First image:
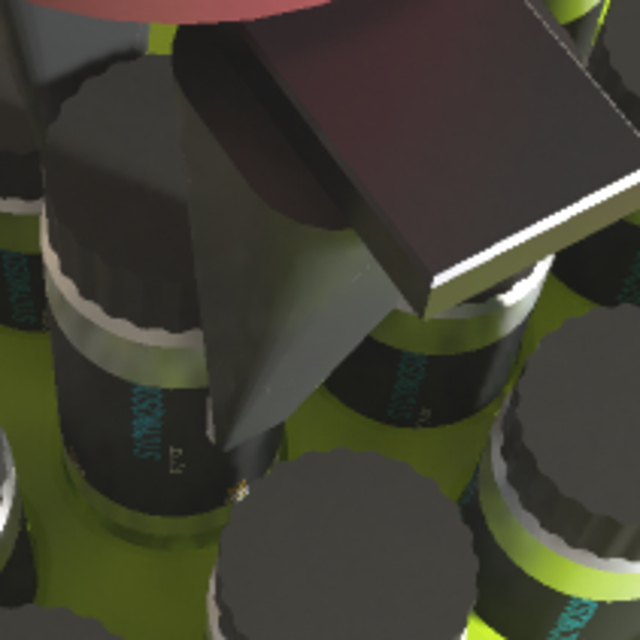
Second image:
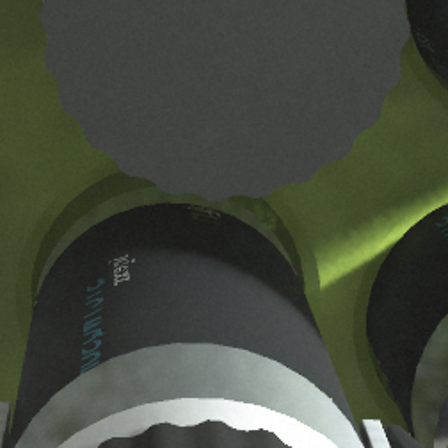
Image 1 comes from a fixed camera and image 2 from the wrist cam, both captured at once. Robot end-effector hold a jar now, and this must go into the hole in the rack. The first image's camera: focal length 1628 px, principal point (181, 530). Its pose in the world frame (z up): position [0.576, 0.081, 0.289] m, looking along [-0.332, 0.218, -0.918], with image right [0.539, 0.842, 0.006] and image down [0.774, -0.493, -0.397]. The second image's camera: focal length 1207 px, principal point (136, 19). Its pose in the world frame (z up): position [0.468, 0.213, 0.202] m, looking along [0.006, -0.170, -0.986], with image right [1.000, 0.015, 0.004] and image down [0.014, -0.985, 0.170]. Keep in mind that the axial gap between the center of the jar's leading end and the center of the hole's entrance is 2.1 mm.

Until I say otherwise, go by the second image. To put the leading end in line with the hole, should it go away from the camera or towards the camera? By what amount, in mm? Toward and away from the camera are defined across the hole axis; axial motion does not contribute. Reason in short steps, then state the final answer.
The second image: leading end at (168, 309), hole at (167, 298)
The first image: leading end at (171, 441), hole at (175, 444)
Let g be the gap along the axis, d the offset away from the second image's camera, and s the offset to the right in the second image
s ≈ -0.1 mm
In the second image it looks 1.5 mm out along the axis: 0.39 g + 0.92 d = 1.5
In the first image it looks 0.6 mm out along the axis: 0.44 g - 0.55 d - 0.71 s = 0.6
Solving: g = 2.1 mm, d = 0.7 mm
Answer: Towards, 0.7 mm

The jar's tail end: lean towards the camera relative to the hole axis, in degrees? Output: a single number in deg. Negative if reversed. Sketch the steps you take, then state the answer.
If it were straight, the jar would be seen about 23° from end-on
It's seen about 23° from end-on
Its tail end leans 23 - 23 = 0°
Answer: 0

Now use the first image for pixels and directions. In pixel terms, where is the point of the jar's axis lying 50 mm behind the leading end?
(176, 277)

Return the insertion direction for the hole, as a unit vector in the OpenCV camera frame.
[-0.01, 0.40, 0.92]

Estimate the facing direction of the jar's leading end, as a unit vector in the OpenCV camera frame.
[-0.02, 0.40, 0.92]

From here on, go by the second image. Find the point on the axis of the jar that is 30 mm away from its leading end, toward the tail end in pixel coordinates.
(178, 415)

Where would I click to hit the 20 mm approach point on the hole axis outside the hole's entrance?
(172, 364)

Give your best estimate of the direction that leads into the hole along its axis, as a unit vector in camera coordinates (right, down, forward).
[0.00, -0.17, 0.99]

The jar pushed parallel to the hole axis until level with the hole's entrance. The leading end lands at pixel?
(167, 303)

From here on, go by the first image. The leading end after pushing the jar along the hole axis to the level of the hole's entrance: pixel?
(171, 446)
